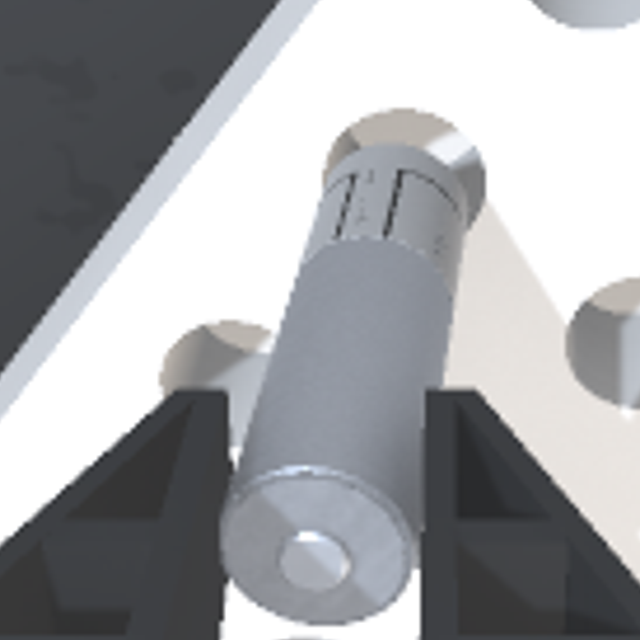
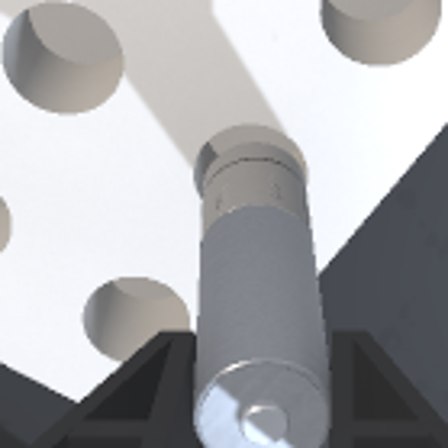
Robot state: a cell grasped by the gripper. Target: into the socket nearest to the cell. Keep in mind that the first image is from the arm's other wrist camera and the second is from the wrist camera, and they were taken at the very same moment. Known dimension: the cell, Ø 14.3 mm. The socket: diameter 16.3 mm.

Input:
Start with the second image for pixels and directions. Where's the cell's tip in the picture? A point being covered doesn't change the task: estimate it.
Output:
(254, 187)
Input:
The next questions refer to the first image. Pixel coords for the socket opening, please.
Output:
(404, 183)
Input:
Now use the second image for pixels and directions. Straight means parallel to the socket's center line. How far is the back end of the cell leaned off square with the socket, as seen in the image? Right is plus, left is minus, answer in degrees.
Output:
3°
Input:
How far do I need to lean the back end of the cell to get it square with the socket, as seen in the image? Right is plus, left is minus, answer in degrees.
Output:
-3°
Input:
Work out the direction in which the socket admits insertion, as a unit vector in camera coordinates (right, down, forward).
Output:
[-0.04, -0.46, 0.89]
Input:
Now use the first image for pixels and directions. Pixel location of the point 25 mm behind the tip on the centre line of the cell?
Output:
(361, 353)
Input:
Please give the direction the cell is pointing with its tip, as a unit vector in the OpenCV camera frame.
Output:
[0.09, -0.46, 0.88]
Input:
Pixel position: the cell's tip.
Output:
(395, 207)
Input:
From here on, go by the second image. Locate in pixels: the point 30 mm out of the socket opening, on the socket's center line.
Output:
(243, 291)
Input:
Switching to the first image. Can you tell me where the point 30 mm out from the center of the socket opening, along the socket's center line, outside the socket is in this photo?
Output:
(382, 354)
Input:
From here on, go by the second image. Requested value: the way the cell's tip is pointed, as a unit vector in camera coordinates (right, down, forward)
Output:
[-0.09, -0.46, 0.88]
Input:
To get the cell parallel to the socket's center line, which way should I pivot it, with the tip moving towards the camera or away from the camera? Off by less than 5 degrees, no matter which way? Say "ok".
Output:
ok
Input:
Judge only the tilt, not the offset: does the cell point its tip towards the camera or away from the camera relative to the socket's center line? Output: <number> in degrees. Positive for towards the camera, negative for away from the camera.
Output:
0
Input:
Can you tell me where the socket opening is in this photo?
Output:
(250, 175)
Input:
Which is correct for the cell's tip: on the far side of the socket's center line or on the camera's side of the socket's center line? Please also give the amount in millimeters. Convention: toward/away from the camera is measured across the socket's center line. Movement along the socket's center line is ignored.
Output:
0.5 mm to the camera's side
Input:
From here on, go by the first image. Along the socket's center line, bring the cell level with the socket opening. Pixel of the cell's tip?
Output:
(397, 186)
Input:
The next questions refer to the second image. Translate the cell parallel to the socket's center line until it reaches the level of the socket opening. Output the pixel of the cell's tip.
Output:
(255, 173)
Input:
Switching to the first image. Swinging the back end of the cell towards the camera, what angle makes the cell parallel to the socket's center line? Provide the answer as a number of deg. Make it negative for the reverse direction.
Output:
0
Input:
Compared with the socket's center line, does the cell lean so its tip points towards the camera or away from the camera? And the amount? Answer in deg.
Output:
0 degrees
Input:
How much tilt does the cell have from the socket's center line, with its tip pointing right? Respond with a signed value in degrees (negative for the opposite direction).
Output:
3
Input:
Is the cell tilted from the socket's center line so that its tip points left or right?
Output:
right
